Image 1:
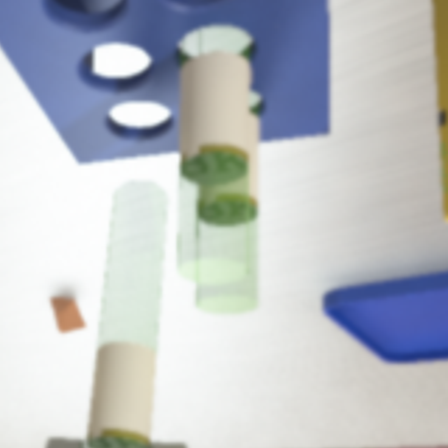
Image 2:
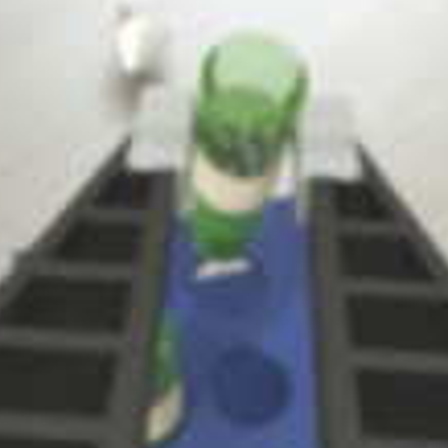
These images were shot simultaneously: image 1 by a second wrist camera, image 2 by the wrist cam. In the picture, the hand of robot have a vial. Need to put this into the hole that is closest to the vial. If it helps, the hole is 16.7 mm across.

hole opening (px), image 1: (139, 122)
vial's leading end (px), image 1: (141, 194)
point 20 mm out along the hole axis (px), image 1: (136, 192)
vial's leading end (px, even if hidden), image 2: (223, 229)
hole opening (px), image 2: (227, 284)
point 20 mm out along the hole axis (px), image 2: (227, 251)
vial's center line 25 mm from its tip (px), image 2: (228, 201)
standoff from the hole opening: 18 mm
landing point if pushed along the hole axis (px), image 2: (222, 259)
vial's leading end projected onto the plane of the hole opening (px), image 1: (143, 134)
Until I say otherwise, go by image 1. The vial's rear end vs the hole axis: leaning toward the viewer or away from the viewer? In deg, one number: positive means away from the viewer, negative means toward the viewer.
-10.3
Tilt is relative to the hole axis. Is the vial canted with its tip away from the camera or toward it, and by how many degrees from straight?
Tip away from the camera, 10.3°
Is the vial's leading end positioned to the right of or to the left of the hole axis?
right
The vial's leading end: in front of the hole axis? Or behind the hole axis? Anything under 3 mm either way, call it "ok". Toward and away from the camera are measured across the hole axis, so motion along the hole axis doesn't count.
behind
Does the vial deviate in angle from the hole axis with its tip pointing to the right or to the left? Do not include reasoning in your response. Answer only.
right
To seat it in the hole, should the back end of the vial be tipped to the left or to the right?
right
